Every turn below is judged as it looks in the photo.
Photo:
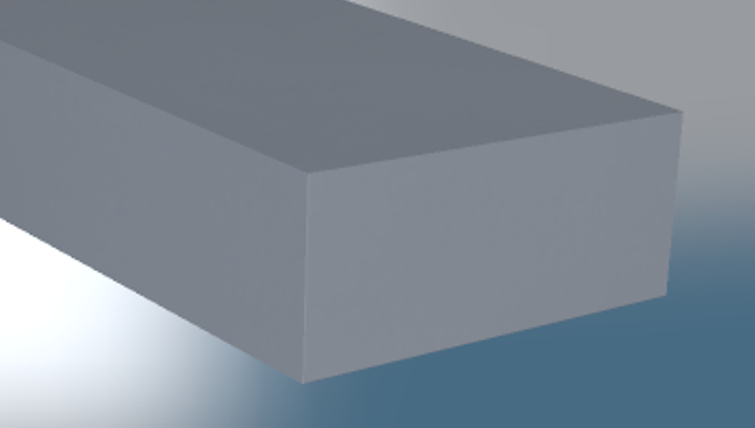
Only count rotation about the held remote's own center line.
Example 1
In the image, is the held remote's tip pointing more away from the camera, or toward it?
toward

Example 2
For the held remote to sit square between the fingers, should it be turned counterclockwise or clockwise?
clockwise

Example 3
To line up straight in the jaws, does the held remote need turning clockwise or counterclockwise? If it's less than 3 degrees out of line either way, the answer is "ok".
clockwise
